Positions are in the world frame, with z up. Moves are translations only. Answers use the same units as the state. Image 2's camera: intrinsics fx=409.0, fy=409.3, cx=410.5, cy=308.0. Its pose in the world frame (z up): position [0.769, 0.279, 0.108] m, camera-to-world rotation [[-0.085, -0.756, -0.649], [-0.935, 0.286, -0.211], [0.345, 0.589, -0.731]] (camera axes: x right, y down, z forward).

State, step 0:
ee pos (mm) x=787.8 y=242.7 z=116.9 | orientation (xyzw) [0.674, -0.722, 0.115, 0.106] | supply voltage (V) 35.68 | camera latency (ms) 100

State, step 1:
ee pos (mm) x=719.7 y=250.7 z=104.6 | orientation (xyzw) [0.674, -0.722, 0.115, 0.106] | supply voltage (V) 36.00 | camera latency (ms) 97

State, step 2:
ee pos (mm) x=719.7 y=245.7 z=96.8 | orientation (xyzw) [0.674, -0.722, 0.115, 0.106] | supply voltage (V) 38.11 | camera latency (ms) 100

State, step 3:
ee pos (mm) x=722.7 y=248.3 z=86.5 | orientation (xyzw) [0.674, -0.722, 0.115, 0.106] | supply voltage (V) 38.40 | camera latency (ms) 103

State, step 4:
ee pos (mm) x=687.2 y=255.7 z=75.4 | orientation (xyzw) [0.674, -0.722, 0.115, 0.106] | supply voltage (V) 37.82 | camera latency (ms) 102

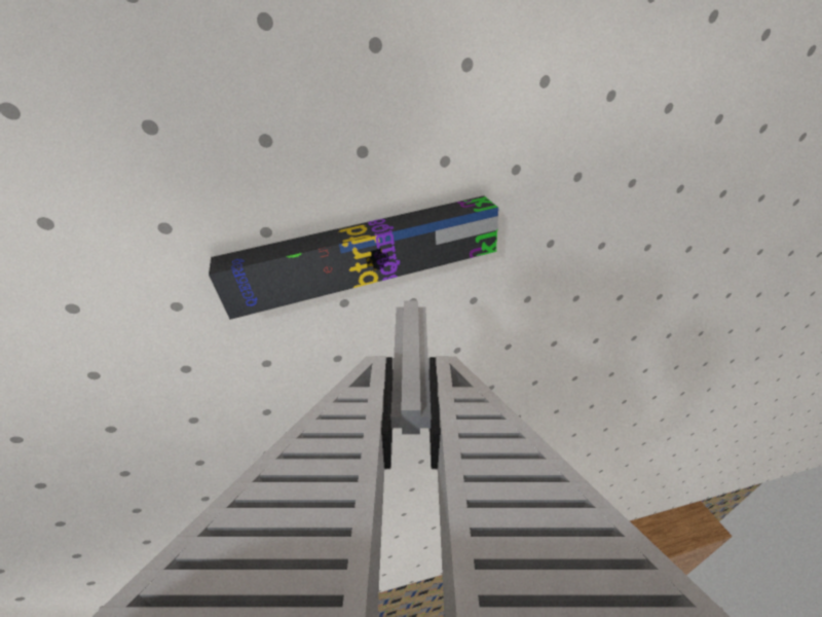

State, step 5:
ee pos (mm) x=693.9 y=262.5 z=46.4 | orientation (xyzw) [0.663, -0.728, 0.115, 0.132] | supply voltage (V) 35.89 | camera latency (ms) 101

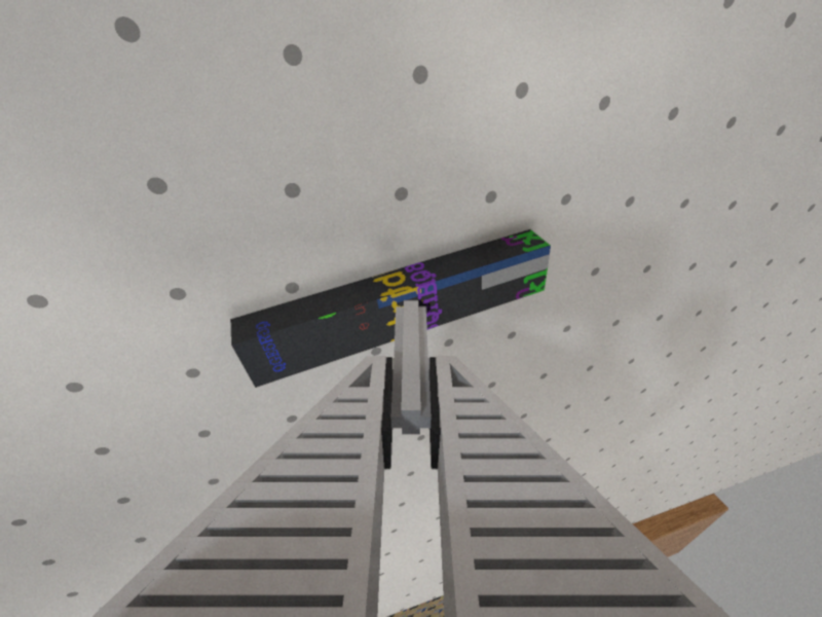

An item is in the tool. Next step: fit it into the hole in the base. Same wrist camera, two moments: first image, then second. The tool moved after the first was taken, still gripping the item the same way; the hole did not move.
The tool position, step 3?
x=722.7 y=248.3 z=86.5
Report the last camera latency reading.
101 ms
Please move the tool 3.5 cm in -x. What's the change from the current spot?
x=-35.0 y=0.0 z=0.0
